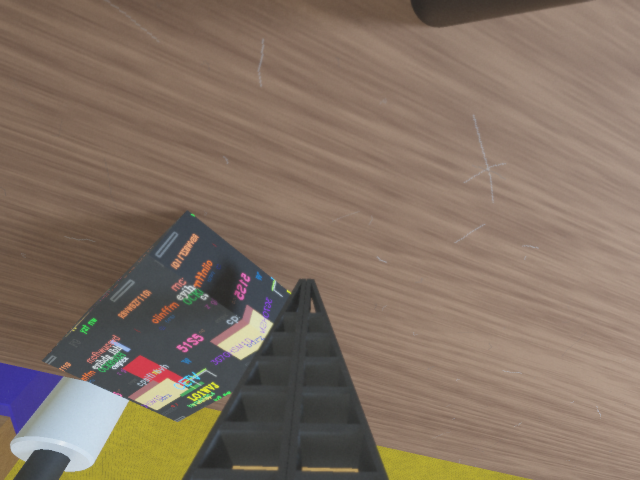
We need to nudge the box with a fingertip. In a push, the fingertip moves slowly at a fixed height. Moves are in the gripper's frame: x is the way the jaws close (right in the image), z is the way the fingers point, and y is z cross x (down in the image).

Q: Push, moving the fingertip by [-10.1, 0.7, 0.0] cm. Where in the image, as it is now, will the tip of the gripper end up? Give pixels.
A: [132, 293]

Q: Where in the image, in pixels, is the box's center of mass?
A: [181, 329]

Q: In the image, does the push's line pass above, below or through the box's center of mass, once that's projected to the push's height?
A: Above it

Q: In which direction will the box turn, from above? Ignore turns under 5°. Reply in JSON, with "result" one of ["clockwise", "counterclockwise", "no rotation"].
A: {"result": "counterclockwise"}

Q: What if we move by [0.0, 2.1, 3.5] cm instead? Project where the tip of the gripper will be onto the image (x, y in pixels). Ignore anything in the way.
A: [311, 274]

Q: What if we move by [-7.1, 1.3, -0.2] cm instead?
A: [185, 303]

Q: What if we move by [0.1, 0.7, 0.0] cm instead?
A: [308, 294]

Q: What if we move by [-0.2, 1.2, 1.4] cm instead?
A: [305, 284]

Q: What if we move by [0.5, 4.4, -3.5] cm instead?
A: [314, 391]

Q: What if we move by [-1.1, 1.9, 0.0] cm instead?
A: [289, 309]
